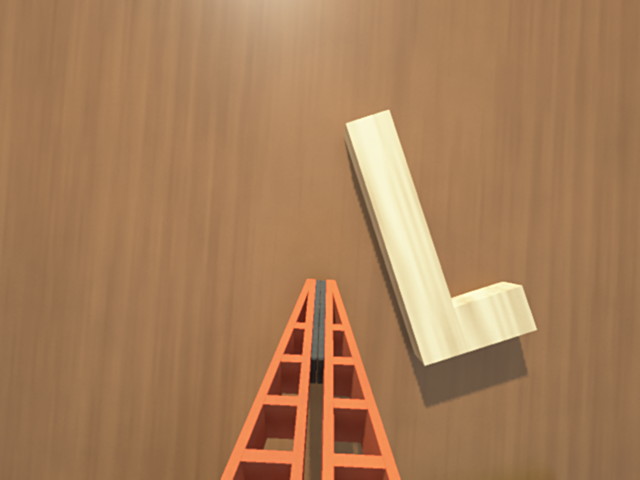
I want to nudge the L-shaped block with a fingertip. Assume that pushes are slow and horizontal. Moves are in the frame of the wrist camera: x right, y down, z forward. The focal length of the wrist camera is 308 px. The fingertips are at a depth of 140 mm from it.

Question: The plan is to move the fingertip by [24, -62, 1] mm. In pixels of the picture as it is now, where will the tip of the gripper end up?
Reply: [373, 155]

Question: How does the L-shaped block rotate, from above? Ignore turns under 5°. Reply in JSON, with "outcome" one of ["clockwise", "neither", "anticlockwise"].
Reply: {"outcome": "clockwise"}

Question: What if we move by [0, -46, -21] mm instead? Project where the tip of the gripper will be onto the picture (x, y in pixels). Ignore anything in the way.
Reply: [320, 181]

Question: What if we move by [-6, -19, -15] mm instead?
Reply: [305, 251]

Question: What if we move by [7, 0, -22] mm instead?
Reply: [339, 302]
